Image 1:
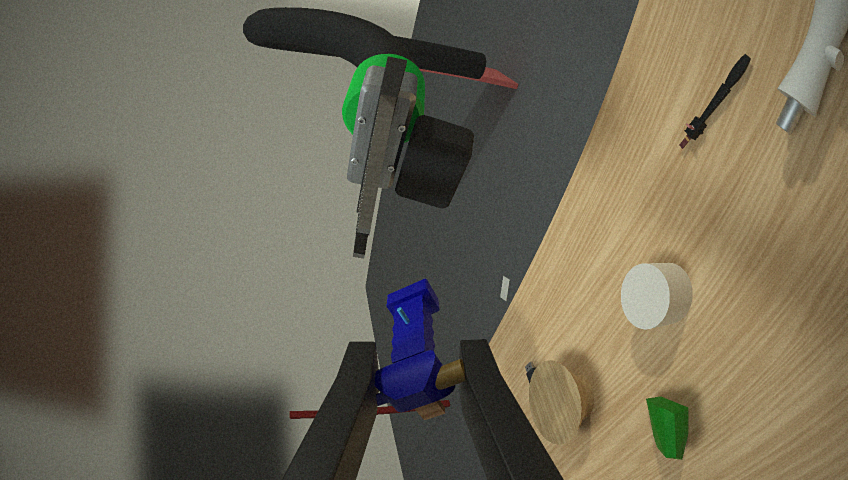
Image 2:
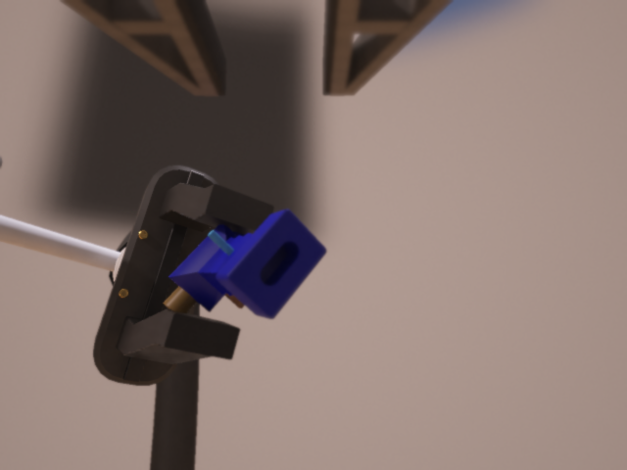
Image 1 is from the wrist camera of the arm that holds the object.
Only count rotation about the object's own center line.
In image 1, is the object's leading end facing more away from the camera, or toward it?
away
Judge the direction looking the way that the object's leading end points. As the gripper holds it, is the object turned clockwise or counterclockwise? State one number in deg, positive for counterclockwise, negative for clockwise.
26
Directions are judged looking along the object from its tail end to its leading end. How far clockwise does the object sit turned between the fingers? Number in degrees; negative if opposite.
-26
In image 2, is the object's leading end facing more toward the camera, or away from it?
toward
